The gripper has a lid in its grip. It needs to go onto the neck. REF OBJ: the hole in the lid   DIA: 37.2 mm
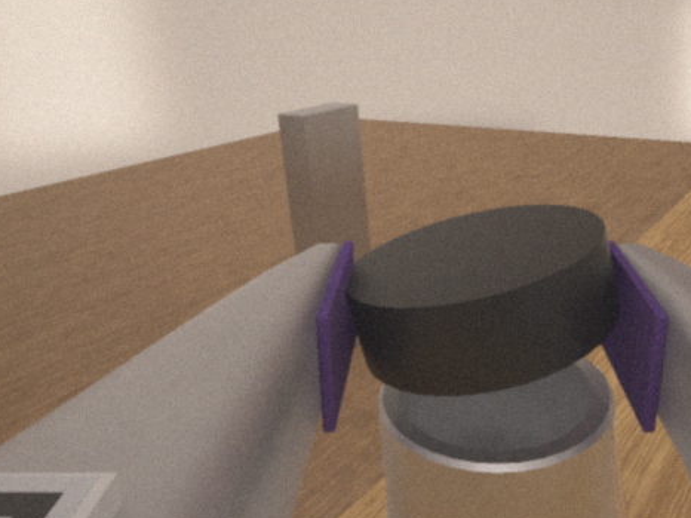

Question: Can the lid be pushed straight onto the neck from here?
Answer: No. Tilt the lid's rear end 11° right and 2° toward the camera, pivoting on its leading end. Move the lid 4.4 mm toward the camera. Then slide it straight on.
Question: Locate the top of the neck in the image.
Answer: (494, 387)
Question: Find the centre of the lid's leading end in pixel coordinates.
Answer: (489, 324)
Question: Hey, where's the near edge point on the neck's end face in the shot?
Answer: (497, 463)
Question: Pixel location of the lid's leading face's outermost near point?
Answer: (489, 393)
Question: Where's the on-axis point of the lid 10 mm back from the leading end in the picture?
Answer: (475, 266)
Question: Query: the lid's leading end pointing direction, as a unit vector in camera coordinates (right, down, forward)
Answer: [0.24, 0.94, 0.23]
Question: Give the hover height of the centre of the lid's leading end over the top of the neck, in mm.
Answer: 8.6 mm
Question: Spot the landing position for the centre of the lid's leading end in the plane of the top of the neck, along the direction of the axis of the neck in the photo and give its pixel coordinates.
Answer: (490, 371)
